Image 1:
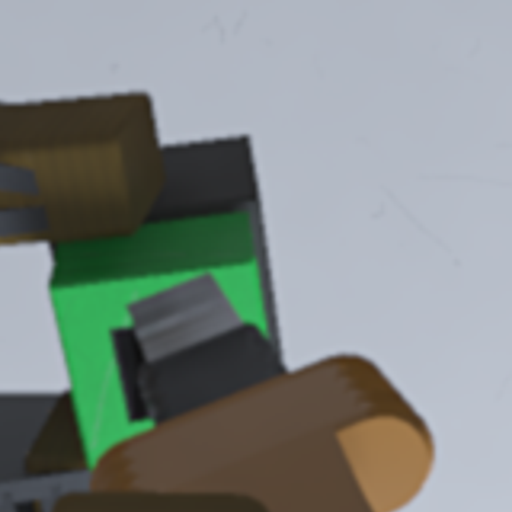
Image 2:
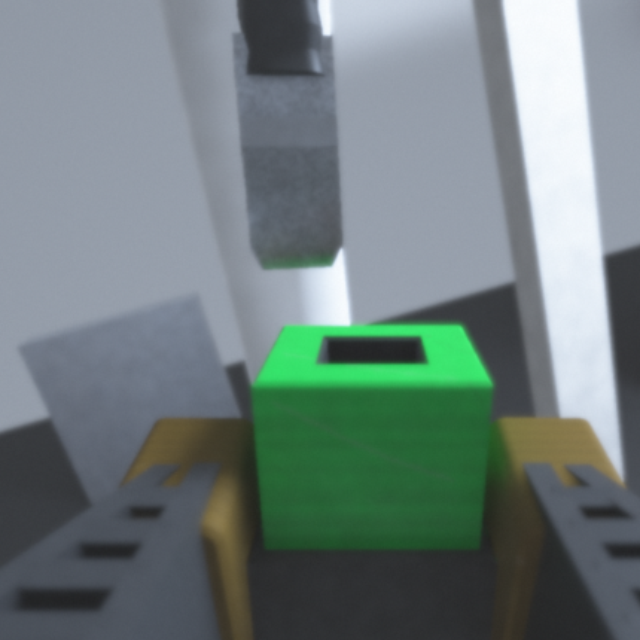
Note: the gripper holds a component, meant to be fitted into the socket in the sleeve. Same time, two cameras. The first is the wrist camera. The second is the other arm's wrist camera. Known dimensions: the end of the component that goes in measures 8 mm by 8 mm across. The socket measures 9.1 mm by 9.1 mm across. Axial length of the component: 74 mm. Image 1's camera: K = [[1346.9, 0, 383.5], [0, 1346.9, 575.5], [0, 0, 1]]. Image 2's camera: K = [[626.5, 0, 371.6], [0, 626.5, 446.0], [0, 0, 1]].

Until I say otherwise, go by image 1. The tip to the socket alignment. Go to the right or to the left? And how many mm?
Left, 1.0 mm
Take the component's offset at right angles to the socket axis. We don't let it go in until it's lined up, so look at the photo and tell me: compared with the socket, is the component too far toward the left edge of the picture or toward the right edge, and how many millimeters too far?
Toward the right edge, 1.0 mm
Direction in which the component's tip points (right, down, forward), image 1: [-0.27, -0.44, 0.85]
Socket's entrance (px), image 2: (372, 348)
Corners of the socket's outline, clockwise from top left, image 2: (327, 336), (416, 336), (423, 363), (320, 363)
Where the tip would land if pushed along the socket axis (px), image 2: (299, 342)
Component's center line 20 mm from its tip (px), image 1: (218, 395)
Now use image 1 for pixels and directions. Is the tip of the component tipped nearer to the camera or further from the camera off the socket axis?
Further
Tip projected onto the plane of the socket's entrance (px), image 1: (181, 296)
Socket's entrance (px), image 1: (169, 370)
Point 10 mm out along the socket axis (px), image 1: (168, 411)
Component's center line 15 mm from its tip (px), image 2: (283, 90)
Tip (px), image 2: (295, 268)
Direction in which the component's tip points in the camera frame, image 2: [0.04, 0.96, 0.27]
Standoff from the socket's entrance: 7.1 mm
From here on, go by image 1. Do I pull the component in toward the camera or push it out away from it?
Push it out away from the camera, 7.5 mm.
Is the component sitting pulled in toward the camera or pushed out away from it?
Pulled in toward the camera, 7.5 mm.
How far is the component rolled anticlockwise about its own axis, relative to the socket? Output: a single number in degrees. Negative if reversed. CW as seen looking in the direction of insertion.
12
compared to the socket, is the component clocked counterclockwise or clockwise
counterclockwise
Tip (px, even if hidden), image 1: (181, 322)
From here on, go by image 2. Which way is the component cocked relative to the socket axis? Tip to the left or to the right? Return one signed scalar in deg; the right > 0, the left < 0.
2
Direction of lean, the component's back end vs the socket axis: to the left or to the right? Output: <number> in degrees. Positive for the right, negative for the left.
-2
